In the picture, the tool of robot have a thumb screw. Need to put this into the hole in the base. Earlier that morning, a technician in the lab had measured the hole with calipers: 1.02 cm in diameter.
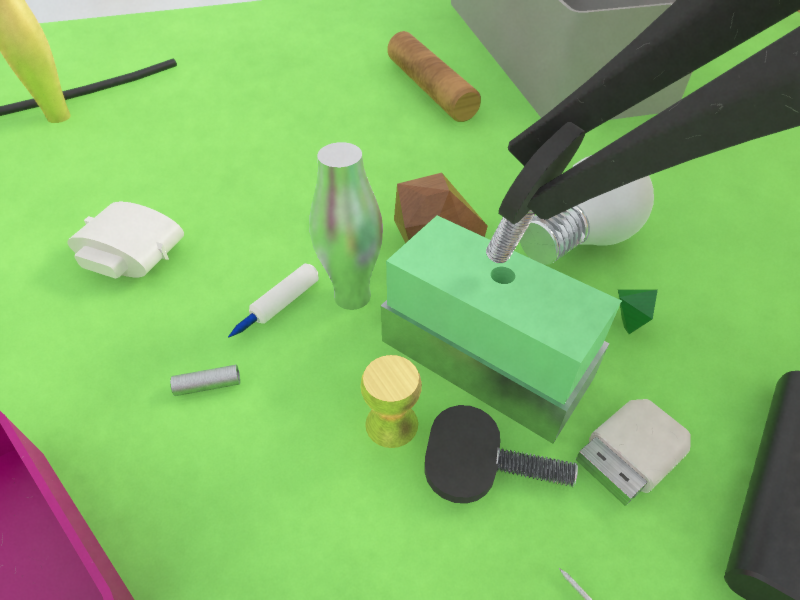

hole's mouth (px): [502, 275]
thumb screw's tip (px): [497, 254]
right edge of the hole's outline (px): [515, 277]
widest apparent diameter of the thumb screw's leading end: 24 px
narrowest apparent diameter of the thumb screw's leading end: 18 px
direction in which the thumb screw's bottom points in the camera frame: [-0.19, 0.52, 0.83]
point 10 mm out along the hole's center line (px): [506, 257]
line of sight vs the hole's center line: 46.1°
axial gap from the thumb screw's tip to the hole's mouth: 10.4 mm
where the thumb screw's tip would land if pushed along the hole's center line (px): [494, 272]

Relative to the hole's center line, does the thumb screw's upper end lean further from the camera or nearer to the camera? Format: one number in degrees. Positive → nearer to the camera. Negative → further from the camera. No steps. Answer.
7.5

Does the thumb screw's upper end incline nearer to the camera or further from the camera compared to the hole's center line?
nearer

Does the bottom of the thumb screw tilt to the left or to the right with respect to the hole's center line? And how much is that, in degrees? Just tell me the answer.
12.8° left

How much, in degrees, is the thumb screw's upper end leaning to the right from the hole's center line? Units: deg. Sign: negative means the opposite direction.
12.8

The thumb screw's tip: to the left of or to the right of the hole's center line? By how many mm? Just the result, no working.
3.7 mm left

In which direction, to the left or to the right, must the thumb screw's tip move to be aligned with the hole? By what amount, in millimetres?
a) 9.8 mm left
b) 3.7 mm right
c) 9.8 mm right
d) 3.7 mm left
b

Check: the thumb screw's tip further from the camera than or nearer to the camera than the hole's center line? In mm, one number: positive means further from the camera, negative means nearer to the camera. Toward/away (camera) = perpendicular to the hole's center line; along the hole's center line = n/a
0.6
